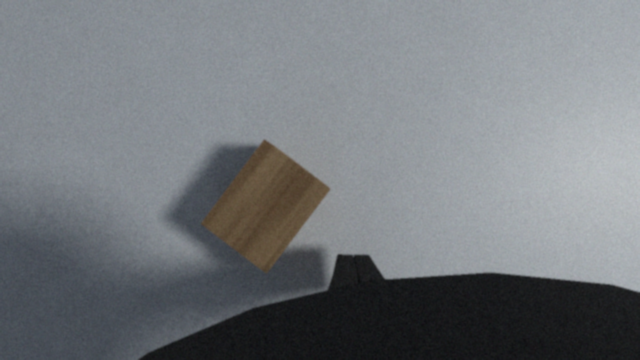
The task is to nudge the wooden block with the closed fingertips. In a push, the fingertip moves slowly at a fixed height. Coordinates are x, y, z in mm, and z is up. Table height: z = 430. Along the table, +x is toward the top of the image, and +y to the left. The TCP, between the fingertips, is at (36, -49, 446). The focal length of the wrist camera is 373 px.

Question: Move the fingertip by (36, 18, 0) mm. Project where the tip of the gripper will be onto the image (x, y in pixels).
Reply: (301, 172)

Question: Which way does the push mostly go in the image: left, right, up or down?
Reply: up

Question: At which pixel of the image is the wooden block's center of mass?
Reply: (270, 204)

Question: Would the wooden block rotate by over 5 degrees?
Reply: Yes.

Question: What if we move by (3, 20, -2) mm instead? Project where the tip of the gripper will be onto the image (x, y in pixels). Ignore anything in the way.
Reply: (295, 265)

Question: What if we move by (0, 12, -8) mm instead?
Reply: (319, 271)
